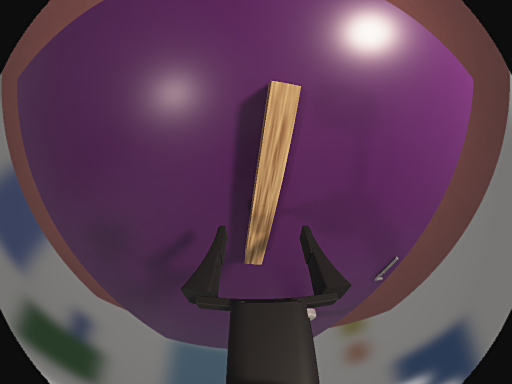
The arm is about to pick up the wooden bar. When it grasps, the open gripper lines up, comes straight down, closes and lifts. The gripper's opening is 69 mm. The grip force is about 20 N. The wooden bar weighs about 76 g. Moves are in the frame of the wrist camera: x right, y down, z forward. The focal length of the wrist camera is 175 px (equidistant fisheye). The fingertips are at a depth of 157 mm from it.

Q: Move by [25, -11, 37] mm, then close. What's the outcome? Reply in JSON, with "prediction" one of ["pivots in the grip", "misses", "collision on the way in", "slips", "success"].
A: {"prediction": "collision on the way in"}

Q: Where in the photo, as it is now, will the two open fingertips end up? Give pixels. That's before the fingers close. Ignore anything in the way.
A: [253, 215] and [313, 215]

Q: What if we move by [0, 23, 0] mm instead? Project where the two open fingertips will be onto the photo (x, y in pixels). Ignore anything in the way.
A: [227, 255] and [299, 255]

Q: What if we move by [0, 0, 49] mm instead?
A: [233, 223] and [290, 223]

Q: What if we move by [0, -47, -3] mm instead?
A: [225, 181] and [302, 182]

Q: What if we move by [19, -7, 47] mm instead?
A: [248, 217] and [306, 217]

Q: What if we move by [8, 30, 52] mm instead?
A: [240, 246] and [295, 245]

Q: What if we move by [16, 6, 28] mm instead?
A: [245, 231] and [308, 230]

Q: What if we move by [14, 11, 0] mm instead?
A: [241, 243] and [313, 242]
